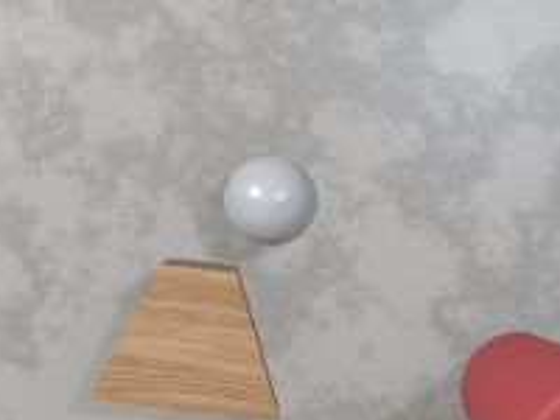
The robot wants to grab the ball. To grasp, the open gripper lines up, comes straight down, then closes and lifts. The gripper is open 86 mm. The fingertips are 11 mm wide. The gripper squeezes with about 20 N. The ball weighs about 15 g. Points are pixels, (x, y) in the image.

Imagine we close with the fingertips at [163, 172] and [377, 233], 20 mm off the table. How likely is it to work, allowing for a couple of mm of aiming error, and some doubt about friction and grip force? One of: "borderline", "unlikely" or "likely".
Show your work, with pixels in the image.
Way in: clear.
The fingers overlap it by 16 mm from their tips.
Width at the pads: 35 mm
Once gripped, the pads press on it about 10° from head-on.
Weight: about 15 g
Center of mass: [271, 200], 1 mm horizontally from the middle of where it's gripped
The pads can hold that.
Answer: likely
